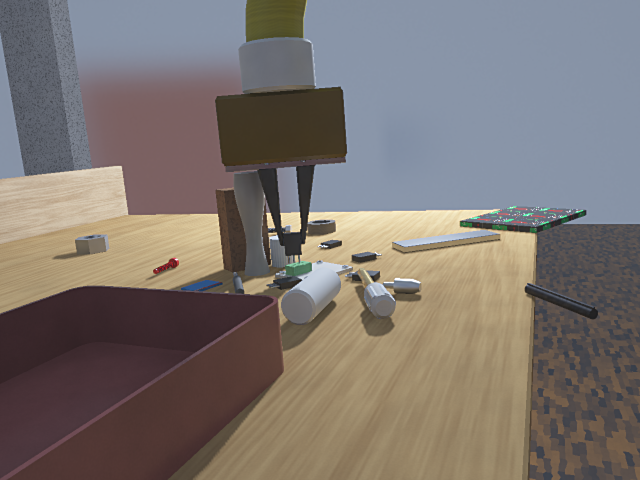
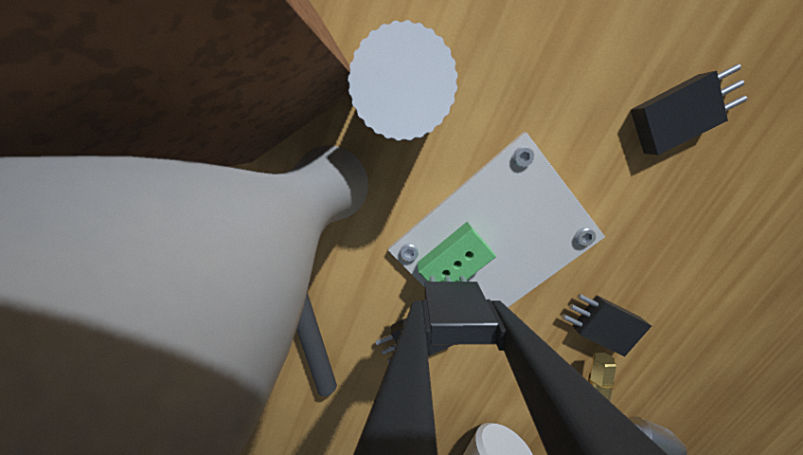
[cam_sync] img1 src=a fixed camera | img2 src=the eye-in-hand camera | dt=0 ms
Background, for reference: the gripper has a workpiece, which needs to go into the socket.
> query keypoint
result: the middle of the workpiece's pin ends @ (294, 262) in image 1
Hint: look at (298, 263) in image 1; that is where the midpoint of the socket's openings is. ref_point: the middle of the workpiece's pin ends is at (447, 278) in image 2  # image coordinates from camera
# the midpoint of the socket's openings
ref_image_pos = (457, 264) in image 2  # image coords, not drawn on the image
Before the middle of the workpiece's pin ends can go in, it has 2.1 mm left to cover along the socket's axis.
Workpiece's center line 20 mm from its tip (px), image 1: (292, 243)
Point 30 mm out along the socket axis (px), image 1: (295, 234)
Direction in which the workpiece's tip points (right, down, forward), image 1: [0.07, 0.98, 0.19]
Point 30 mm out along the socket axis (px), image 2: (477, 314)
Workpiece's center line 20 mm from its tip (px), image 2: (456, 310)
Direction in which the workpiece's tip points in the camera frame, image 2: [0.01, -0.29, 0.96]
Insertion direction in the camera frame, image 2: [0.01, -0.29, 0.96]
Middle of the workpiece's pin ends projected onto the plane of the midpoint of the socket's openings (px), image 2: (446, 275)
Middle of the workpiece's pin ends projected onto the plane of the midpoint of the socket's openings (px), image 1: (294, 265)

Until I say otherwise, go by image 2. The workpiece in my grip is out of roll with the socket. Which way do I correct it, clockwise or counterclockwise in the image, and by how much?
Counterclockwise, by 42°.

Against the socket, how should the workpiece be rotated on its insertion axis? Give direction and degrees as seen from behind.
Anticlockwise 42°

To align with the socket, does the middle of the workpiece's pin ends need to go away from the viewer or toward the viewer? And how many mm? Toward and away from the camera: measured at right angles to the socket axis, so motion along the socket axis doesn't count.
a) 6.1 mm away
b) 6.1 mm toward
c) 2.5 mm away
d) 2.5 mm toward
d

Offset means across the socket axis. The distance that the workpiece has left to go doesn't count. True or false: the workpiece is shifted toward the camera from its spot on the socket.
False

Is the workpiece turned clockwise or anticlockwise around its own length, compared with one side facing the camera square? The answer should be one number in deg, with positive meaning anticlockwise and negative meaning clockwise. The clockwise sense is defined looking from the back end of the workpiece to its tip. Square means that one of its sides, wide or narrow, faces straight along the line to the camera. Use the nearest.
-16
